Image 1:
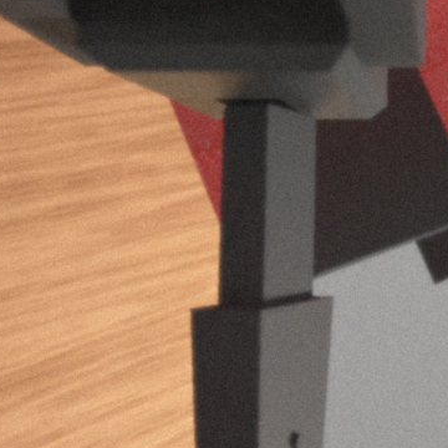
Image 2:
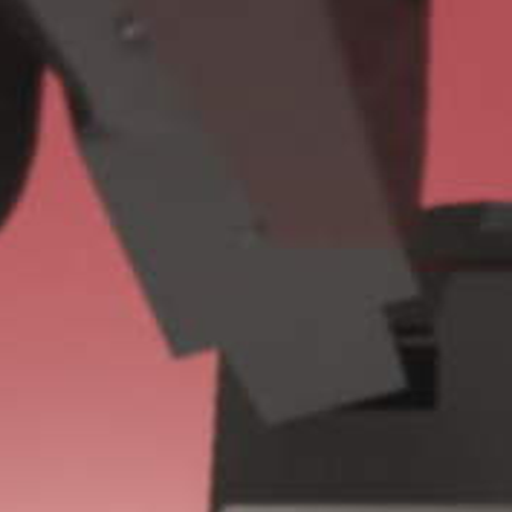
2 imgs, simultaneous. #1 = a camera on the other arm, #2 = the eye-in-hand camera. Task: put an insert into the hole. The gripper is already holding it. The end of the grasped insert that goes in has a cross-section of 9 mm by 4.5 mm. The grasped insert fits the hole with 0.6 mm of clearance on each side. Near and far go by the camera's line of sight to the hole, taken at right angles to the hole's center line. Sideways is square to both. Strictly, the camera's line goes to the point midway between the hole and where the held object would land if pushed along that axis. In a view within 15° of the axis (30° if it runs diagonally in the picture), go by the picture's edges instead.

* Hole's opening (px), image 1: [261, 107]
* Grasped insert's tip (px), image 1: [272, 111]
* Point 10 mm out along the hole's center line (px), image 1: [258, 217]
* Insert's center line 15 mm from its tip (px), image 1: [268, 274]
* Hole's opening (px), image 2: [357, 367]
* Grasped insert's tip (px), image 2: [329, 375]
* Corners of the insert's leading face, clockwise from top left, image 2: [255, 362], [386, 326], [403, 387], [271, 424]
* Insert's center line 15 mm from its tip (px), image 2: [290, 287]
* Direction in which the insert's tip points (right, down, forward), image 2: [-0.01, 0.27, 0.96]
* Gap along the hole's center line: 0.1 mm
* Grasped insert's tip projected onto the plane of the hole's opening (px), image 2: [329, 375]
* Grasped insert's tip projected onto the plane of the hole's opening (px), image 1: [272, 110]

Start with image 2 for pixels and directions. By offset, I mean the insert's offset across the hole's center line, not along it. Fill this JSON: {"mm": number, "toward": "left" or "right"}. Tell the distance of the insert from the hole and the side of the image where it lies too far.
{"mm": 1.8, "toward": "left"}

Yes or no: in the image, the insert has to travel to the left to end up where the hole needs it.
No

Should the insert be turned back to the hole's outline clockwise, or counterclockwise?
clockwise

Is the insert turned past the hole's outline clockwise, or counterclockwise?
counterclockwise

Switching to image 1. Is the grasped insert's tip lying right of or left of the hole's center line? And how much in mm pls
1.0 mm right

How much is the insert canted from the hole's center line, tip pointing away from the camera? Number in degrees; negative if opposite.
0

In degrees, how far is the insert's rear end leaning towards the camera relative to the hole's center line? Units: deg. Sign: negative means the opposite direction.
0
